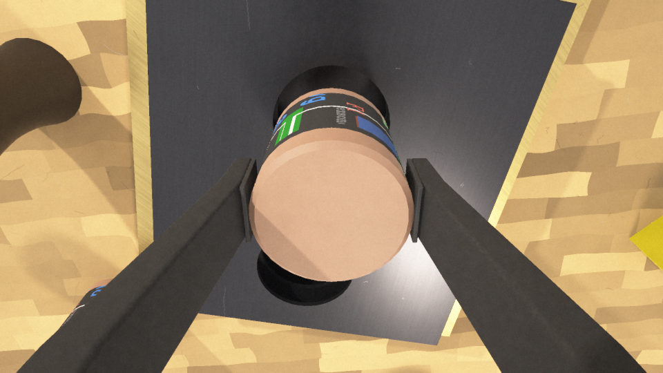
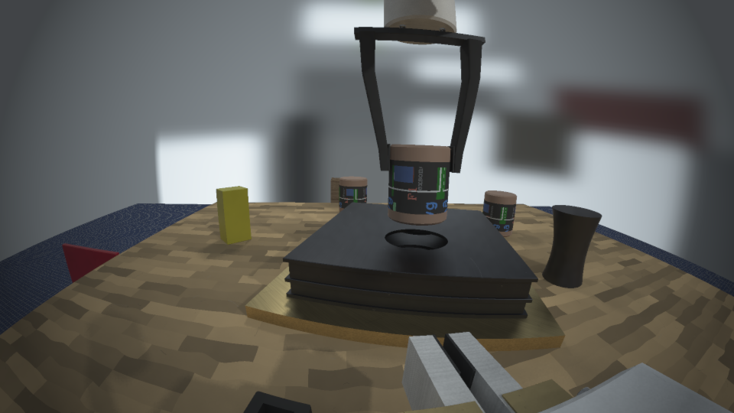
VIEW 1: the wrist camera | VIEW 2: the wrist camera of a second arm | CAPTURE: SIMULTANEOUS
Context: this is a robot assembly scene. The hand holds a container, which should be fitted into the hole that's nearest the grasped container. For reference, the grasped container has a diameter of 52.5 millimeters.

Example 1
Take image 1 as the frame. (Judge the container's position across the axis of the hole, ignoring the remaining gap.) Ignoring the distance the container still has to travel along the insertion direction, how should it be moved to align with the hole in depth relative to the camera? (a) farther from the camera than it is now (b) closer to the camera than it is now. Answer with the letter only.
b
